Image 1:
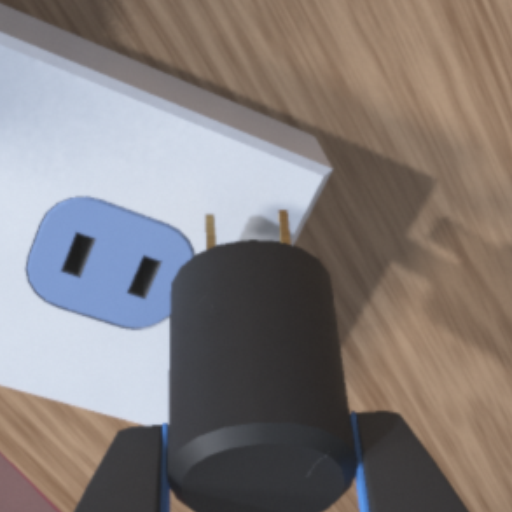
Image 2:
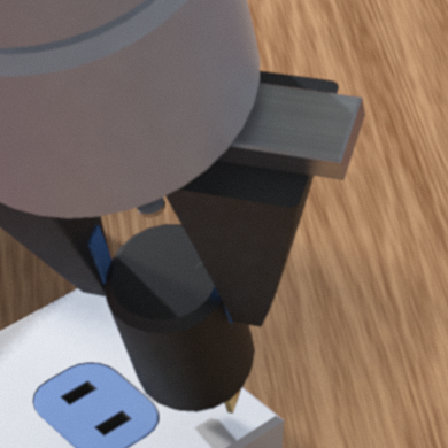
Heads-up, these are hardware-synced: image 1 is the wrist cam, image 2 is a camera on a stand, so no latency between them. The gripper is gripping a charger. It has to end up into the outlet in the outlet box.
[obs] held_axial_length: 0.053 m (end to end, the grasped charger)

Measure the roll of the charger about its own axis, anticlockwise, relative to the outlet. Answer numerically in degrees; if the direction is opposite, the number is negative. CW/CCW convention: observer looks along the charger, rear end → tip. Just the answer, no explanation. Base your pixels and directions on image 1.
29
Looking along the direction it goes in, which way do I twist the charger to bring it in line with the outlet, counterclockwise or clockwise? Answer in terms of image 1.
Twist it 29° clockwise.
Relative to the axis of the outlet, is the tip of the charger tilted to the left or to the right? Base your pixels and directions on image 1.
right
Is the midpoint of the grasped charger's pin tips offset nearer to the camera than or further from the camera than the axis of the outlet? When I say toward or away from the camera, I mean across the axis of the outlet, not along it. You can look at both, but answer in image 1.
nearer
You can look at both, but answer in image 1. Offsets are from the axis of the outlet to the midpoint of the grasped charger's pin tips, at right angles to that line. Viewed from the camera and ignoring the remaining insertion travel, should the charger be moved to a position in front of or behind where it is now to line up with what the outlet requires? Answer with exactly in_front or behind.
behind
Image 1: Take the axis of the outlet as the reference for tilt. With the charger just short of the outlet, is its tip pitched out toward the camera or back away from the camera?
Out toward the camera
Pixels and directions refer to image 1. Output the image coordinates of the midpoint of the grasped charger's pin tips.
(247, 223)
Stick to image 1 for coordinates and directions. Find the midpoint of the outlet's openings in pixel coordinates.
(111, 266)
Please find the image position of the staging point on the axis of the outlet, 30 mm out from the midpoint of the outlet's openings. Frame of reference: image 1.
(111, 355)
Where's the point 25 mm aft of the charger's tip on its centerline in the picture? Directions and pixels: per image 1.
(253, 333)
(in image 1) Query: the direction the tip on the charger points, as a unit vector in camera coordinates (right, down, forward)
[-0.06, -0.77, 0.63]
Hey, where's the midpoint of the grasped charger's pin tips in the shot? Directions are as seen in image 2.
(208, 396)
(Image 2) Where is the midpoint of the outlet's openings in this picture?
(95, 407)
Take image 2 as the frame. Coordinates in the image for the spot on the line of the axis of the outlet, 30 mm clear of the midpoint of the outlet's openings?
(94, 312)
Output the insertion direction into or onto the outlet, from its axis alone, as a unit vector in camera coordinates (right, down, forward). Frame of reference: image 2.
[0.01, 0.82, 0.58]
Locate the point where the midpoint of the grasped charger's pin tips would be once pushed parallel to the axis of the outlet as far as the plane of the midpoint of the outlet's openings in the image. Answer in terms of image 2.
(207, 413)
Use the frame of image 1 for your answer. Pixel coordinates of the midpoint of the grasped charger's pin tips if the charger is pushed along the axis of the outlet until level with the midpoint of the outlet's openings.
(243, 211)
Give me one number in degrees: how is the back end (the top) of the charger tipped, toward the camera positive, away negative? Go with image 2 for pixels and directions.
+16°
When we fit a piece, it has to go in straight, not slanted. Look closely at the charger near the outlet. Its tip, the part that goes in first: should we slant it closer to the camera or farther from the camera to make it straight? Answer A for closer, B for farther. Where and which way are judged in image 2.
A
